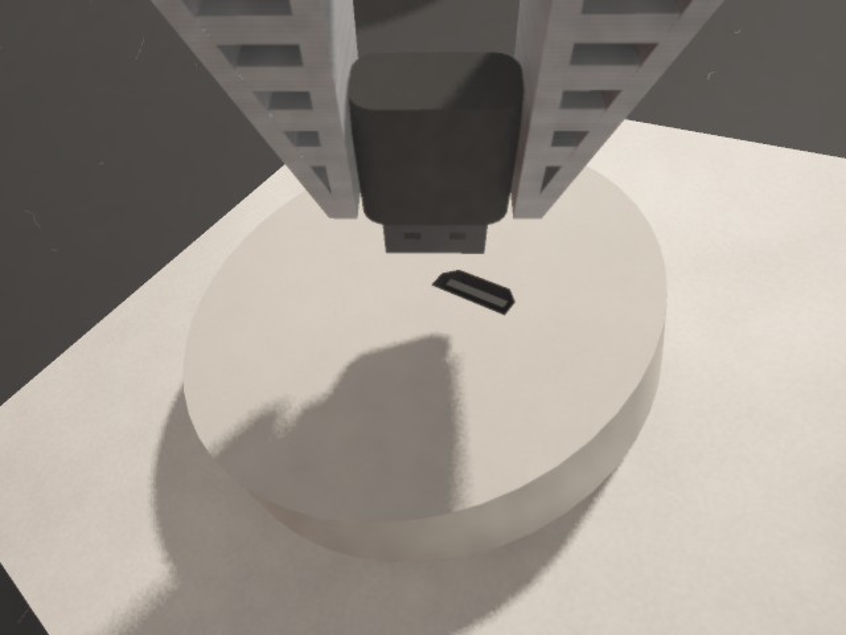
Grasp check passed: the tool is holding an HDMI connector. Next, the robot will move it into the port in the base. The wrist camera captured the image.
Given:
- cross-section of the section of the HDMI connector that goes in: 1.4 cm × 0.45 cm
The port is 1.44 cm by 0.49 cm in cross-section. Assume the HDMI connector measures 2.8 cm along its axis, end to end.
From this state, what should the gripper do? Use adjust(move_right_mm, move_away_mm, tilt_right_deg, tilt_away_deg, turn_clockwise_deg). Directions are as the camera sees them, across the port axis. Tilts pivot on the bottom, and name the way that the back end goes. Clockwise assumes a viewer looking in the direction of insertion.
adjust(3.8, 0.0, -11, 13, 36)

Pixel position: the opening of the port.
(475, 289)

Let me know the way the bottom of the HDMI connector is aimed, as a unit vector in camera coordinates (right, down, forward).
[0.01, 0.51, 0.86]

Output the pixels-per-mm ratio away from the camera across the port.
4.6

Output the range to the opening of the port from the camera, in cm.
9.7 cm

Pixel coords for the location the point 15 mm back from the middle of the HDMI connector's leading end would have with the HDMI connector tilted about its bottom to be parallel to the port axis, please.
(408, 155)

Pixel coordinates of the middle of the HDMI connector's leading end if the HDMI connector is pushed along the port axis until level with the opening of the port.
(451, 296)

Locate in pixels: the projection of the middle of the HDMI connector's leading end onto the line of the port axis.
(460, 234)

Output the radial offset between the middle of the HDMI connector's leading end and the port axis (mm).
3.8
